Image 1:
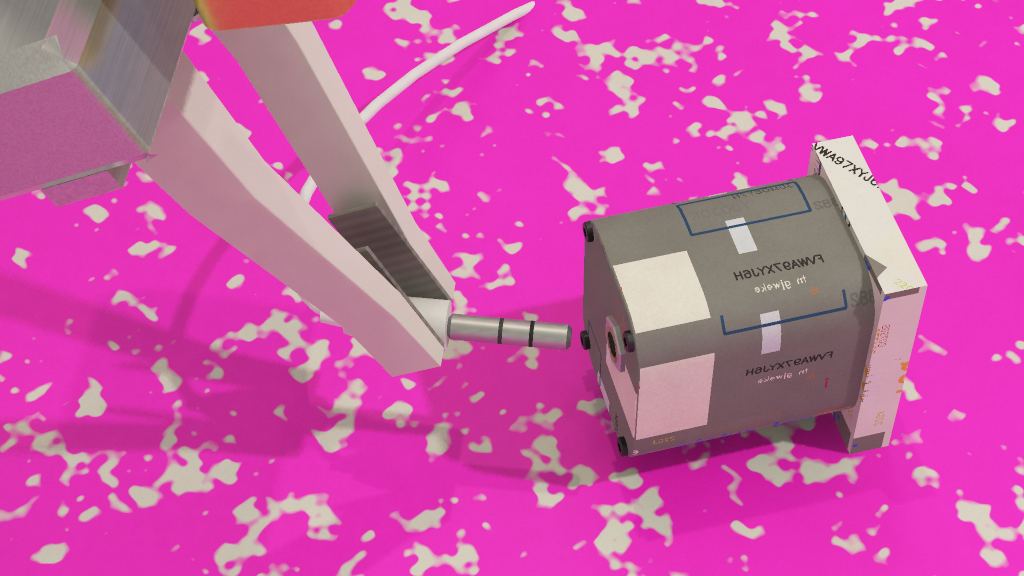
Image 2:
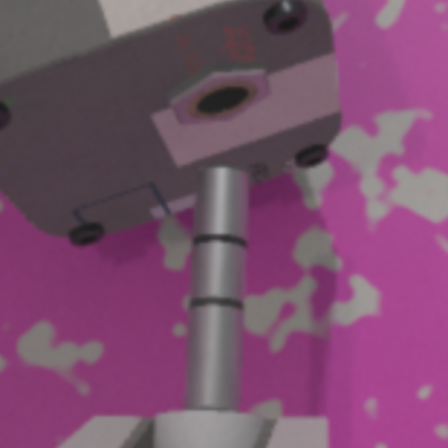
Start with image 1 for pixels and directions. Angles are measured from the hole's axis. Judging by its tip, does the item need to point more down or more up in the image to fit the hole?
up
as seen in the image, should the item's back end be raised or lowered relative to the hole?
it should be lowered.
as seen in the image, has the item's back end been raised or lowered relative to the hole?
it's been raised.
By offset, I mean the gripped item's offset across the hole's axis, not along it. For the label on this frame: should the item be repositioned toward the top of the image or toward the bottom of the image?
Bottom
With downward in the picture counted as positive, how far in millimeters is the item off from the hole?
-3.7 mm
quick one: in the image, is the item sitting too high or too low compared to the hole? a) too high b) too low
a
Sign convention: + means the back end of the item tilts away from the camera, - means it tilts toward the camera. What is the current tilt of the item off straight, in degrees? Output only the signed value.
+12
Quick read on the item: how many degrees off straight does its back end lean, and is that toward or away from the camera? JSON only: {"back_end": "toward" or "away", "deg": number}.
{"back_end": "away", "deg": 12}
